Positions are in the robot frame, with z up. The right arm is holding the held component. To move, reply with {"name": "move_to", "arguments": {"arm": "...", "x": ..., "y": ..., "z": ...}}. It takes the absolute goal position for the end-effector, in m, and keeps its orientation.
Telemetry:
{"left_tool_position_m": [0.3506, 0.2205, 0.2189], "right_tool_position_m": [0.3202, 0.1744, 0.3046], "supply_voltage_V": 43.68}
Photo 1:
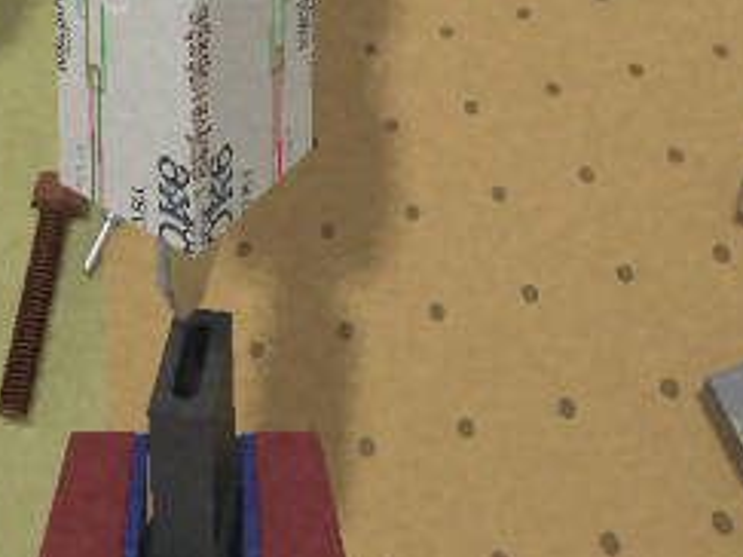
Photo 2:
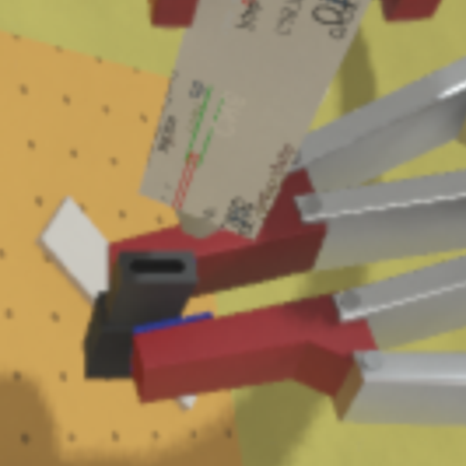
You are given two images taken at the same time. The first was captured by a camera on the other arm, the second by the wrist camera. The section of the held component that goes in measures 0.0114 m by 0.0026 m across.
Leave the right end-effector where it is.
{"name": "move_to", "arguments": {"arm": "right", "x": 0.3202, "y": 0.1744, "z": 0.3046}}
